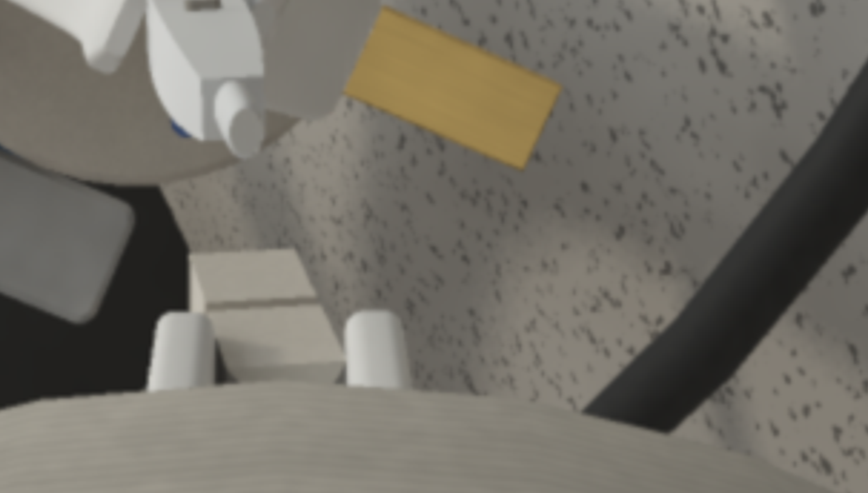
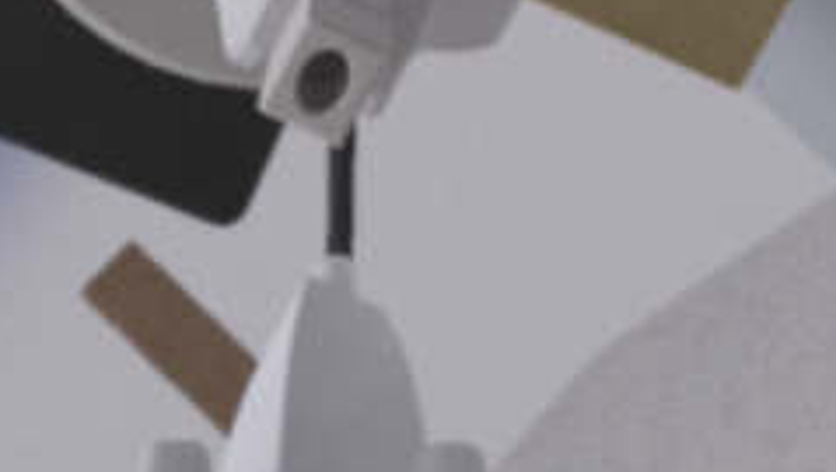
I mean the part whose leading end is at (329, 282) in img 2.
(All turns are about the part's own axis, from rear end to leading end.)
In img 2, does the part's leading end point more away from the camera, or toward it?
away
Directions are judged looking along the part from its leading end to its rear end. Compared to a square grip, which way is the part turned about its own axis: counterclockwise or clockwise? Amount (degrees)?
27° counterclockwise
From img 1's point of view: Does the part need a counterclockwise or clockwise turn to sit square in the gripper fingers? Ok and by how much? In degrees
27° clockwise
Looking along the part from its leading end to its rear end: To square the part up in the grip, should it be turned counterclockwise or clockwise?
clockwise
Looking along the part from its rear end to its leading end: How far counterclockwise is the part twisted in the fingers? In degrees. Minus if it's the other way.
-27
